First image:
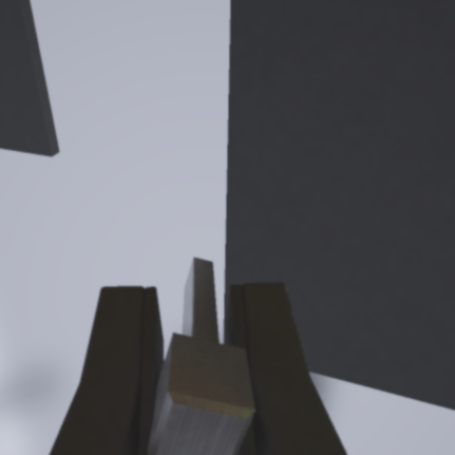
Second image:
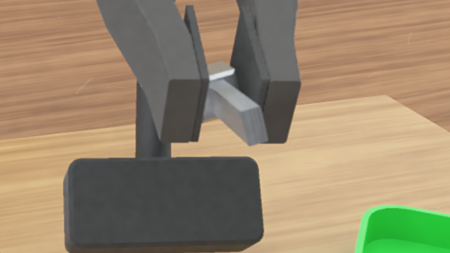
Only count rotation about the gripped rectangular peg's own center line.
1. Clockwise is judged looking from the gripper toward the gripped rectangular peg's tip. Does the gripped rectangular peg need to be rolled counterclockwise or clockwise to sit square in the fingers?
counterclockwise
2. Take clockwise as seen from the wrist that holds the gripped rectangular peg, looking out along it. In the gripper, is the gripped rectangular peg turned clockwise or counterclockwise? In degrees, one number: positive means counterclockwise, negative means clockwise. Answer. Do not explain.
-16
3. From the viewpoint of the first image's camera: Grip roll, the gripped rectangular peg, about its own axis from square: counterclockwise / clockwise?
clockwise
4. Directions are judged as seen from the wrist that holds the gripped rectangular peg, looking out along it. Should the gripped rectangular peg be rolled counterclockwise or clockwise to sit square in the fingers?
counterclockwise
